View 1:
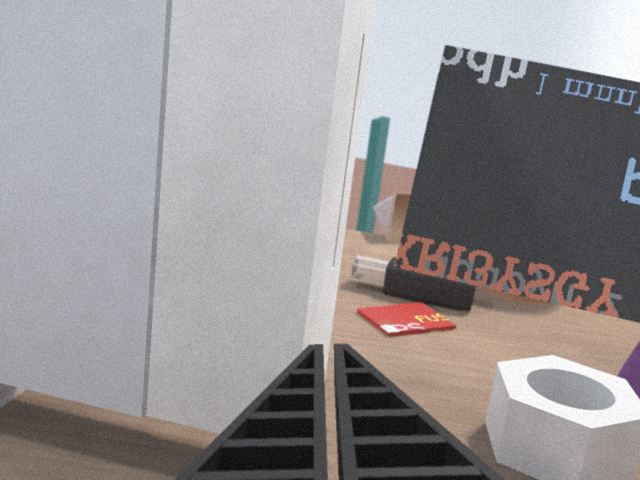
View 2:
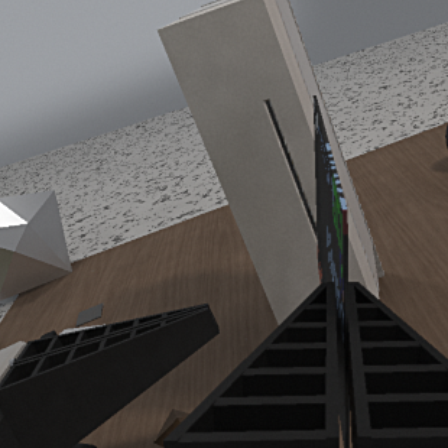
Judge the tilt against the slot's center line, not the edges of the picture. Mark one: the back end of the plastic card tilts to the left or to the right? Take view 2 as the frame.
right
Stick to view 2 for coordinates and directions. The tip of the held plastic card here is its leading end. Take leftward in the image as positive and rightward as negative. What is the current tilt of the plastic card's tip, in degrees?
4°
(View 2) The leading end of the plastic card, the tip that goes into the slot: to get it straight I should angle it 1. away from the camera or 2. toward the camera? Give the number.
1
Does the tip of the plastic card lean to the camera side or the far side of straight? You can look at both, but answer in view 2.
It leans to the camera side, by 2°.
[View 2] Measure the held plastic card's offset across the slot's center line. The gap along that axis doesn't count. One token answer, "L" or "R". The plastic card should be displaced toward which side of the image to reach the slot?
L
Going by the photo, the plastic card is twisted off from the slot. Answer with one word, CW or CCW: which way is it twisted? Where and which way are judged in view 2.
CW
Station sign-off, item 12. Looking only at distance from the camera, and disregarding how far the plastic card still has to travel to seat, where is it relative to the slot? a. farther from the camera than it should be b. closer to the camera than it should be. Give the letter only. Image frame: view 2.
b
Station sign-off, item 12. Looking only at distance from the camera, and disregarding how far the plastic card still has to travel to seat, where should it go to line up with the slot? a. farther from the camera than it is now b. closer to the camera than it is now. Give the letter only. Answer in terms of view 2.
a
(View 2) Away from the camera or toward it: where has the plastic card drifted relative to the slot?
Toward it
